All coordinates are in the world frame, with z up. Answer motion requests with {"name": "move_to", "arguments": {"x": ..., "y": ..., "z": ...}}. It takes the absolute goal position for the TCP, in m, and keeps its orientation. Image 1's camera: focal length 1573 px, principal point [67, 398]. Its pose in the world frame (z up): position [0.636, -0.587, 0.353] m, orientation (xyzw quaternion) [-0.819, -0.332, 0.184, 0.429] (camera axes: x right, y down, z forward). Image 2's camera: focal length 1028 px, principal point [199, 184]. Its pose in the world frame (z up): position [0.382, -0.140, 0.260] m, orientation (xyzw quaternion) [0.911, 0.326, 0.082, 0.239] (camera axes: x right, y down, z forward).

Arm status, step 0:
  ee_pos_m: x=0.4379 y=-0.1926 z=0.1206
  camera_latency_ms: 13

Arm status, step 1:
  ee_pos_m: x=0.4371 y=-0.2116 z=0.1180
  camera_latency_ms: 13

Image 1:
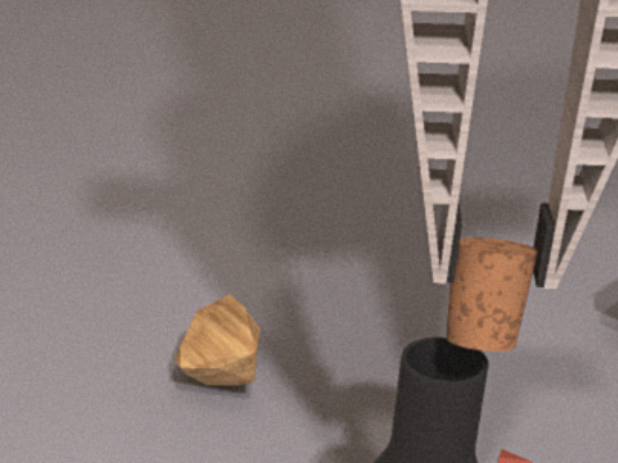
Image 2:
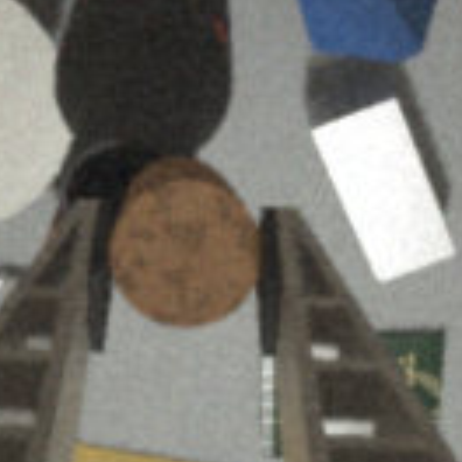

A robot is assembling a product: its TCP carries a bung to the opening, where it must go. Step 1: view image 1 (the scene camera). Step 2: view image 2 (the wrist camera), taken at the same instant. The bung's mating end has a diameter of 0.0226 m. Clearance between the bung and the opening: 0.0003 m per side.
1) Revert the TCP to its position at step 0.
{"name": "move_to", "arguments": {"x": 0.4379, "y": -0.1926, "z": 0.1206}}

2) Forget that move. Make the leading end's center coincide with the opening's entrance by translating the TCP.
{"name": "move_to", "arguments": {"x": 0.4300, "y": -0.2188, "z": 0.1118}}
